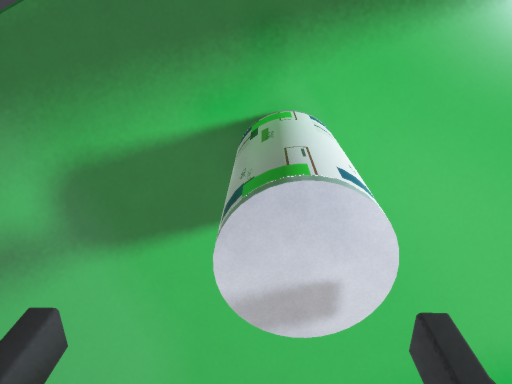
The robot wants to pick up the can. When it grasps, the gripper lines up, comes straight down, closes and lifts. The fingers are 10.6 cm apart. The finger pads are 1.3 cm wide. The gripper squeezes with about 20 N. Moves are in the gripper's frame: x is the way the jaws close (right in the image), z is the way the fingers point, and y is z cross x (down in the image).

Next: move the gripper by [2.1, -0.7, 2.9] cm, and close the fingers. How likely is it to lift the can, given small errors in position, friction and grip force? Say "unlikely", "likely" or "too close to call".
likely

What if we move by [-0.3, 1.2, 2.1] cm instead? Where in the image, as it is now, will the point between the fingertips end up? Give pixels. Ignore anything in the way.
[233, 314]

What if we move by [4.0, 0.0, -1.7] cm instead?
[385, 378]

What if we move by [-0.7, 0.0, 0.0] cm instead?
[214, 329]

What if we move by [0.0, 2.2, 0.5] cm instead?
[238, 371]

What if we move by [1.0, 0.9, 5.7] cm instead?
[267, 254]

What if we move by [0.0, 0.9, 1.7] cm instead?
[240, 314]

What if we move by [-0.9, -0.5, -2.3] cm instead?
[193, 381]
